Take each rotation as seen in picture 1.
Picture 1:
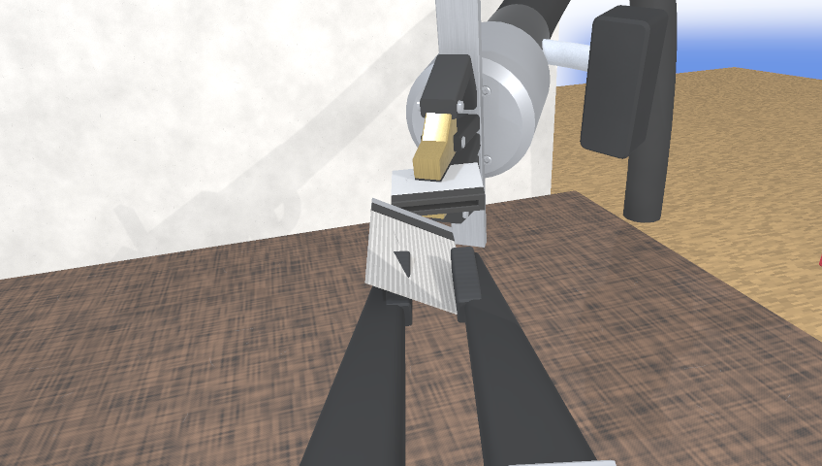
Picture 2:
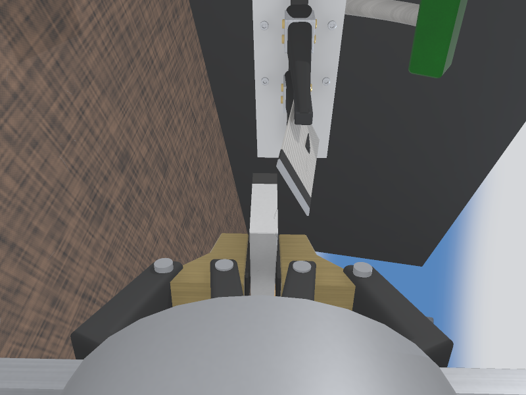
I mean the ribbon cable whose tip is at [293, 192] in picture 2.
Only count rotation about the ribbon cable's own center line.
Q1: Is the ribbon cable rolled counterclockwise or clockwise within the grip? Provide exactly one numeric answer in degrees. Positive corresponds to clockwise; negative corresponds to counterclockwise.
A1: 27
